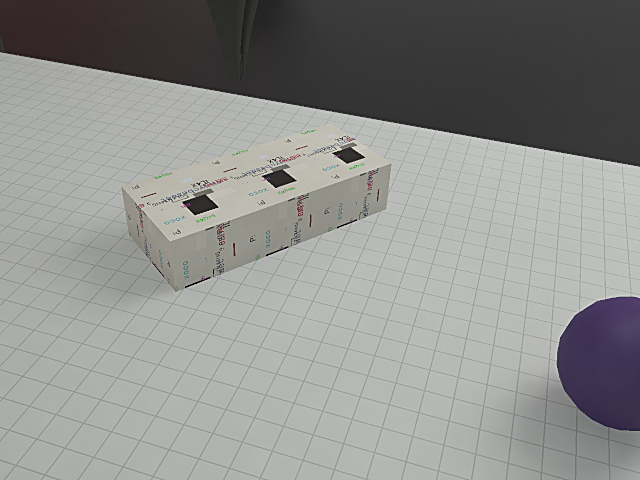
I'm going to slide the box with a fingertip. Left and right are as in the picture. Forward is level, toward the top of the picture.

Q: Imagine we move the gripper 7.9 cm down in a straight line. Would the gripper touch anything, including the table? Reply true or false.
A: true
